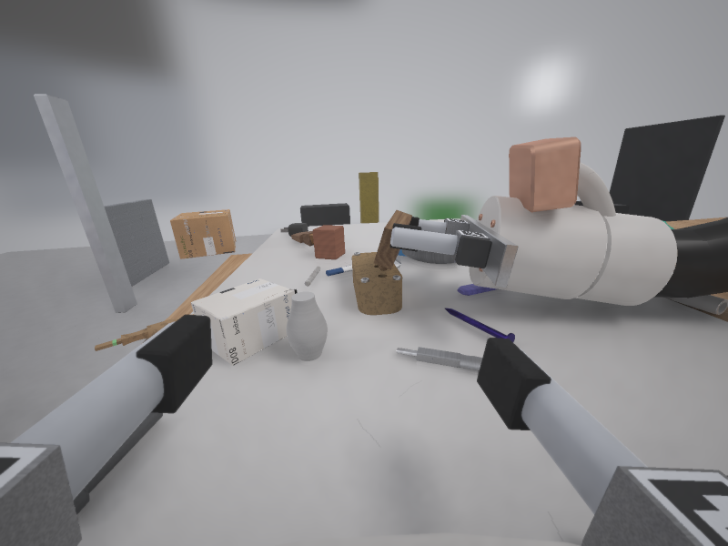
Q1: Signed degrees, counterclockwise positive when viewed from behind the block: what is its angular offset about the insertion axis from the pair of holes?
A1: -22
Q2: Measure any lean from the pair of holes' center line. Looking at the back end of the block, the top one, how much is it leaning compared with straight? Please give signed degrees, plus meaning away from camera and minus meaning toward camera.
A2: -14°
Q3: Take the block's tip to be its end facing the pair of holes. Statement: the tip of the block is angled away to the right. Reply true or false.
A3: false
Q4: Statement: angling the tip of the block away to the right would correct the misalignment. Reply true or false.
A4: true
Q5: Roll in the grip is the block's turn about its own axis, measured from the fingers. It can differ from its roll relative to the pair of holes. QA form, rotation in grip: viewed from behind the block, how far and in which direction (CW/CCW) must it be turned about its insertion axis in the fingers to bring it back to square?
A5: 5° CCW
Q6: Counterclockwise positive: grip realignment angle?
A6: +5°
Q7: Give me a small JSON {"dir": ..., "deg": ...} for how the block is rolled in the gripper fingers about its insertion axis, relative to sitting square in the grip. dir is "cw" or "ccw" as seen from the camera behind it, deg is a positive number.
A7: {"dir": "cw", "deg": 5}
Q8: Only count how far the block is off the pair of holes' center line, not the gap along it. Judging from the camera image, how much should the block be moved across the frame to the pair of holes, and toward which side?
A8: 4.6 mm toward the left
